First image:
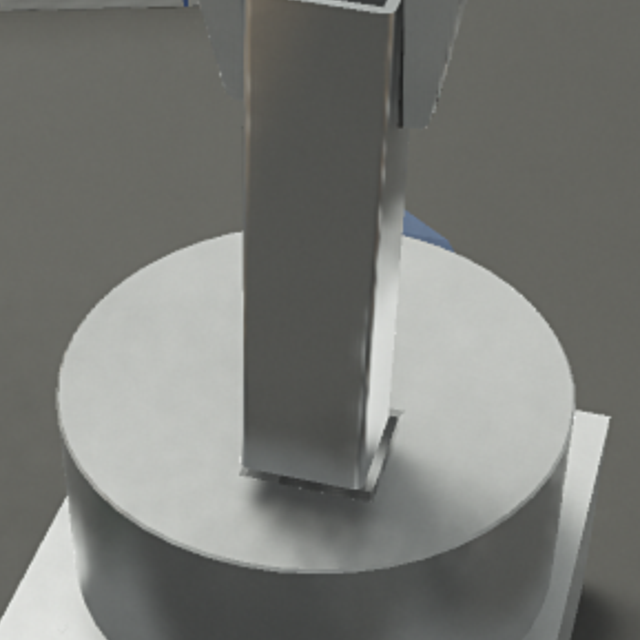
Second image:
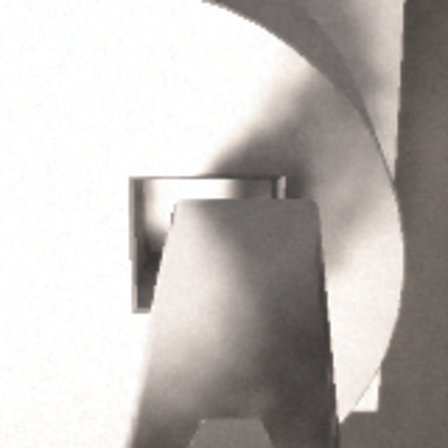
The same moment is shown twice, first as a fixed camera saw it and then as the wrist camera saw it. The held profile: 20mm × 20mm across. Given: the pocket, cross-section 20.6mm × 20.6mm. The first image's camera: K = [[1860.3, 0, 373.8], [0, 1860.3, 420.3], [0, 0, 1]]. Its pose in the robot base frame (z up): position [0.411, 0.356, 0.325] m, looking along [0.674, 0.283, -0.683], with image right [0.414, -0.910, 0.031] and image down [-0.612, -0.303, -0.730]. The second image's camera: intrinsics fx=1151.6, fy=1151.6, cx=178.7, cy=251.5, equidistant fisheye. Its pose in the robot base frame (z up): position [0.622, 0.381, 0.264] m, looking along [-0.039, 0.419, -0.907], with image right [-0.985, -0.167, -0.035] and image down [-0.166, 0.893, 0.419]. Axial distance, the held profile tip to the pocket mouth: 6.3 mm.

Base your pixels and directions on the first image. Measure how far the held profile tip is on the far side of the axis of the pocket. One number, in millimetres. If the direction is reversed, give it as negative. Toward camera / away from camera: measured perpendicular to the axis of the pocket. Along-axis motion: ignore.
-5.5

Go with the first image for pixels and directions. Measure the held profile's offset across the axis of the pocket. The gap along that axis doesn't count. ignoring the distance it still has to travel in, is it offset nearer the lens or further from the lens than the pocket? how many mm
nearer the lens, 5.5 mm

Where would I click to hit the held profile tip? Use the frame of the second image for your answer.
(246, 265)

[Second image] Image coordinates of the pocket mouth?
(206, 247)

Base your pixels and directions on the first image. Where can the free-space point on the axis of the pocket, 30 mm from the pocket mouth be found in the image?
(326, 301)

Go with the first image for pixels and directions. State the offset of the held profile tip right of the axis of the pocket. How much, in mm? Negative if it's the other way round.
-1.3

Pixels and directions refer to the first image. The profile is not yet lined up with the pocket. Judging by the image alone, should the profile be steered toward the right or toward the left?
Toward the right

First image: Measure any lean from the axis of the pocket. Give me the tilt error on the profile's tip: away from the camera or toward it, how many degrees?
Toward the camera, 2°

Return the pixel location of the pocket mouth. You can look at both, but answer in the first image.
(323, 442)

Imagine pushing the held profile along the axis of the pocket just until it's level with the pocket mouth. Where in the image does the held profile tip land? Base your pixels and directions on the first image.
(315, 466)

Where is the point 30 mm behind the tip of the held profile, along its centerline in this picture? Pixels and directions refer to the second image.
(240, 372)

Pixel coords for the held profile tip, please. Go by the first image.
(316, 438)

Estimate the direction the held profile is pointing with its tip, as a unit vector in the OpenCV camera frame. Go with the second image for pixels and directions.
[0.07, -0.41, 0.91]

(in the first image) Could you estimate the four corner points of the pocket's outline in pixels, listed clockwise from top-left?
(281, 390), (399, 413), (368, 498), (245, 472)

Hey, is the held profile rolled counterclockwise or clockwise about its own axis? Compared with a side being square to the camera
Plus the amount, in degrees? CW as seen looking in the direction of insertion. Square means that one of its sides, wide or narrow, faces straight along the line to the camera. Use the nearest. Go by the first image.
clockwise, 13°

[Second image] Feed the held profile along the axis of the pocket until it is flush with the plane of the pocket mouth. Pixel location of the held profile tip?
(245, 246)
